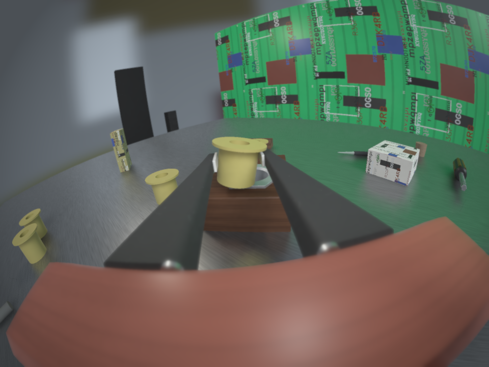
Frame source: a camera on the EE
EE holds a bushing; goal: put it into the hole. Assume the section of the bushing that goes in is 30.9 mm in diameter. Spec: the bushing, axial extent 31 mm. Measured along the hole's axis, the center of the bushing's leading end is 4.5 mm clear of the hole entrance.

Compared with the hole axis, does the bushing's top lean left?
no

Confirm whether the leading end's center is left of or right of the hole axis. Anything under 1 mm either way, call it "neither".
left

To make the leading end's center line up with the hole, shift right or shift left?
right

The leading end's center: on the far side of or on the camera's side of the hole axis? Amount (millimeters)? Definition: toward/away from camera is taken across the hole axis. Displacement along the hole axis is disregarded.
Unclear from this view: somewhere between 29.0 mm to the camera's side and 18.0 mm to the camera's side. A closer look or another angle would help.

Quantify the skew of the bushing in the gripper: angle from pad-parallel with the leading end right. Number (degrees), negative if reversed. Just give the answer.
-12
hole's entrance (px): x=250, y=173
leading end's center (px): x=235, y=180
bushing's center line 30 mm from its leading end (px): x=239, y=143
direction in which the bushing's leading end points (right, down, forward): [-0.11, 0.91, 0.41]
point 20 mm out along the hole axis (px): x=248, y=152
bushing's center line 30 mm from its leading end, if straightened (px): x=231, y=144
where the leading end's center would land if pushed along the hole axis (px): x=236, y=184
